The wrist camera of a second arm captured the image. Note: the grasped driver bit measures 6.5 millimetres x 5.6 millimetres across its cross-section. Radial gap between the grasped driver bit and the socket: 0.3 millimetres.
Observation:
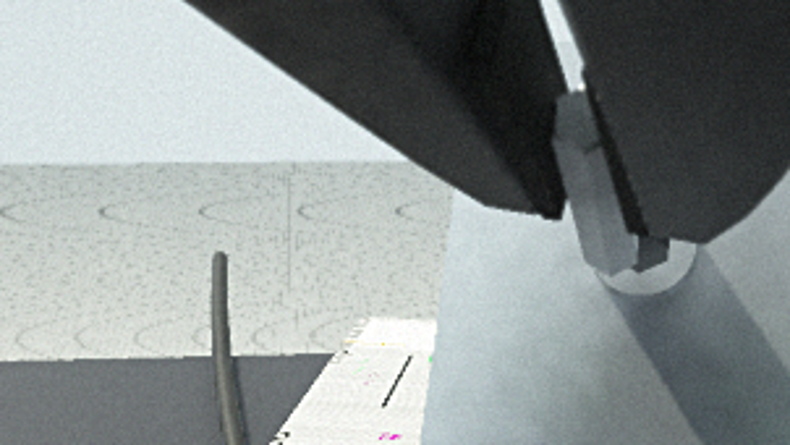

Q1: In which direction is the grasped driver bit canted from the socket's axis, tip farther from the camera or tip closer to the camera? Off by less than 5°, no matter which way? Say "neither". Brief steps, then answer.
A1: Tip at (611, 249)
30 mm back along its center line: (592, 149)
If it were straight, that would be at (583, 149)
The difference has a component of 2.9 px closer to the camera
At about 10.59 px/mm, that's 2.9 / 10.59 = 0.3 mm
Its rear end leans asin(0.3 / 30) = 1° that way, so its tip points farther from the camera
=> neither
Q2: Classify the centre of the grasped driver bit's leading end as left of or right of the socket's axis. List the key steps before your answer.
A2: Tip at (611, 249), socket at (641, 243)
Gap along the axis ≈ 8.5 mm
Pushed straight in, it lands at (617, 271)
Its miss has a component of 29.9 px left
Scale that way ≈ 8.78 px/mm
Offset = 29.9 / 8.78 = 3.4 mm
=> left
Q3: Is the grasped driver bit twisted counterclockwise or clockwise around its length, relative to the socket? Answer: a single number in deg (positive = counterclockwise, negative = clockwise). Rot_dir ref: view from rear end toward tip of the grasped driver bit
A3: 4
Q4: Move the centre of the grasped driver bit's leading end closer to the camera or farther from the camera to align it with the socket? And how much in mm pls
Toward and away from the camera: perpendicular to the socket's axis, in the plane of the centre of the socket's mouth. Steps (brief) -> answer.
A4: Tip at (611, 249), socket at (641, 243)
Gap along the axis ≈ 8.5 mm
Pushed straight in, it lands at (617, 271)
Its miss has a component of 21.5 px closer to the camera
Scale that way ≈ 8.3 px/mm
Offset = 21.5 / 8.3 = 2.6 mm
=> farther, 2.6 mm
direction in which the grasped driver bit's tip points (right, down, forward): [0.19, 0.27, 0.94]
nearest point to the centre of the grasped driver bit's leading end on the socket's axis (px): (637, 220)
